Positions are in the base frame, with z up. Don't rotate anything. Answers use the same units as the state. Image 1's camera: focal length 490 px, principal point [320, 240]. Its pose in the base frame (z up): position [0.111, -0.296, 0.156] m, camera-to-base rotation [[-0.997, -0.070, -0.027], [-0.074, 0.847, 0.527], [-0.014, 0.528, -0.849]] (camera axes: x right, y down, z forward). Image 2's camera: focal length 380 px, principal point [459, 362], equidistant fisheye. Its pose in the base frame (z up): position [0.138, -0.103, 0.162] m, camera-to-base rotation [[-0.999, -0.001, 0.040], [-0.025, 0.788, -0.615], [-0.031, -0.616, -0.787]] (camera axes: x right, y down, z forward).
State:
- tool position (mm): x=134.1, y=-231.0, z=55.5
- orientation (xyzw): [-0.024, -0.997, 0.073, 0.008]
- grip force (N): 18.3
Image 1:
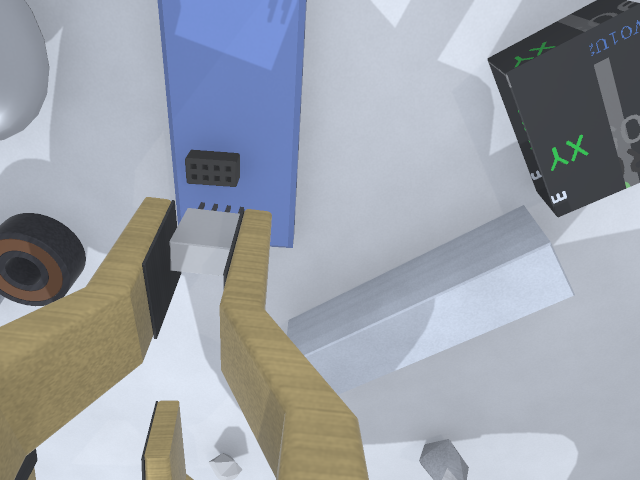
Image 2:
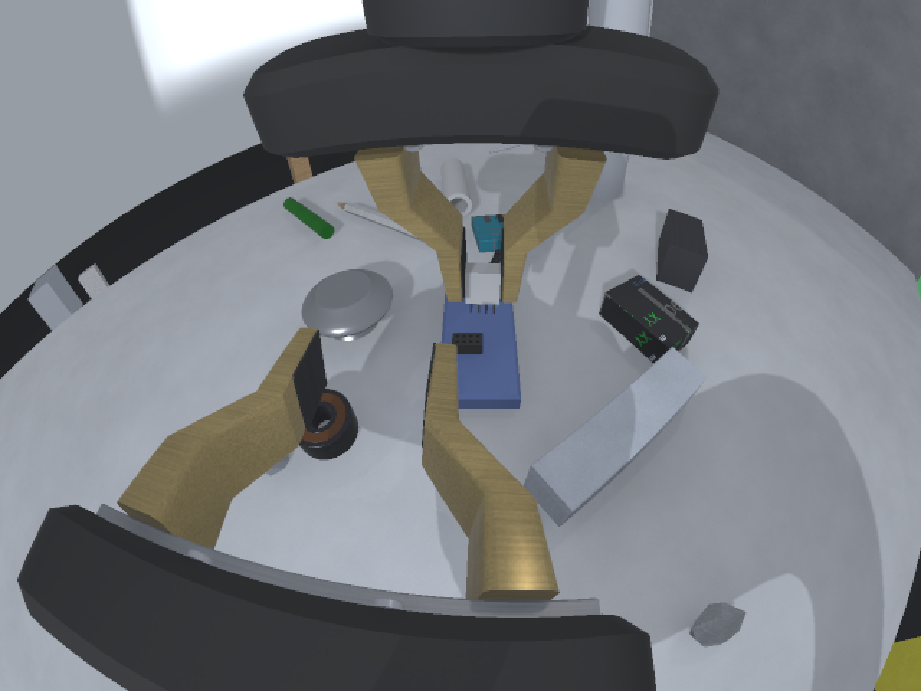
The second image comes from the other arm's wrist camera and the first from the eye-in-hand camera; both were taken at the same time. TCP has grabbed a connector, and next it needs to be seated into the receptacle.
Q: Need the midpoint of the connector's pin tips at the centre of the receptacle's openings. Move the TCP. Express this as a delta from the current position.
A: x=7.4, y=-1.3, z=-21.4

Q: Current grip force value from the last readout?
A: 18.3 N

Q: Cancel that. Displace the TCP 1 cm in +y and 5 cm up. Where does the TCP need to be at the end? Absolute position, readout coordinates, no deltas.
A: x=134.1, y=-221.0, z=105.5
